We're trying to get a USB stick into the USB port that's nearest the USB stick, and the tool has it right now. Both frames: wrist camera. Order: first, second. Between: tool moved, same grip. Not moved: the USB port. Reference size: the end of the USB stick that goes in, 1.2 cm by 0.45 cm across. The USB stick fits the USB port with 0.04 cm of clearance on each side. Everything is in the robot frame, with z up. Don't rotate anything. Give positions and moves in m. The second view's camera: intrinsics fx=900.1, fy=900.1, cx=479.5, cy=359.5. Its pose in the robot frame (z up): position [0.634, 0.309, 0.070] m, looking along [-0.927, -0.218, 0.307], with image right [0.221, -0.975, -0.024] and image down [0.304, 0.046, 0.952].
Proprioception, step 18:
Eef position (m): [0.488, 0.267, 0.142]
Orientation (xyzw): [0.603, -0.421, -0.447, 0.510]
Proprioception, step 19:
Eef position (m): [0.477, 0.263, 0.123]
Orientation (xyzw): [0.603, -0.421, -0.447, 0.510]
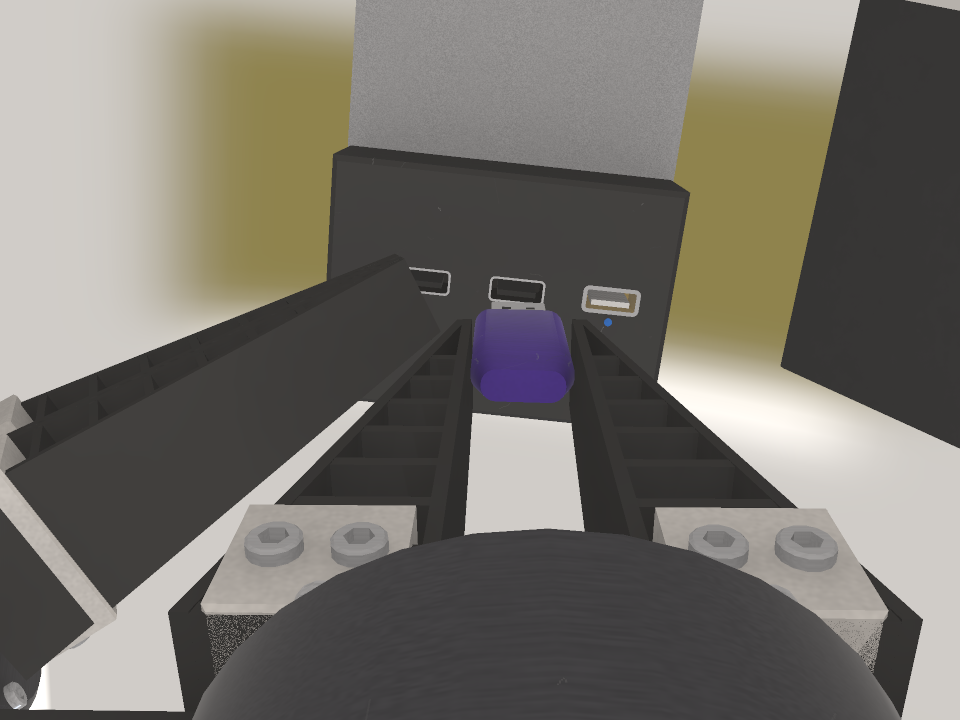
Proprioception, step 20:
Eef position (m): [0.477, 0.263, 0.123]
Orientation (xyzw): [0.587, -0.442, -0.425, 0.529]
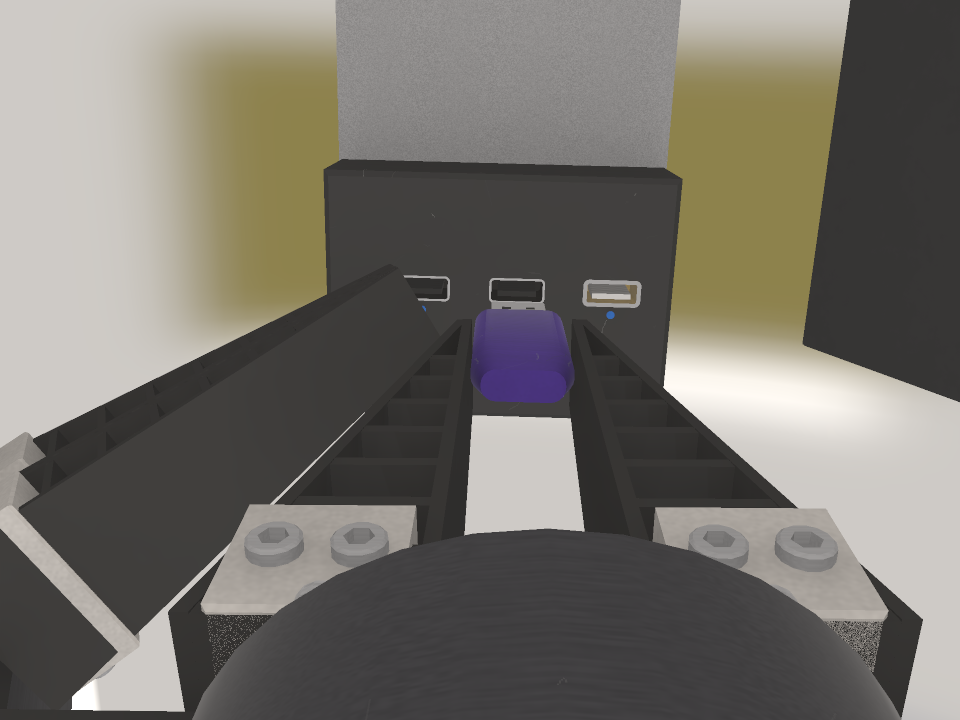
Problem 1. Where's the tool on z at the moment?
0.123 m
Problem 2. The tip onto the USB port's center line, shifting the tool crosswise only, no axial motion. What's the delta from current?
[0.000, 0.000, 0.000]
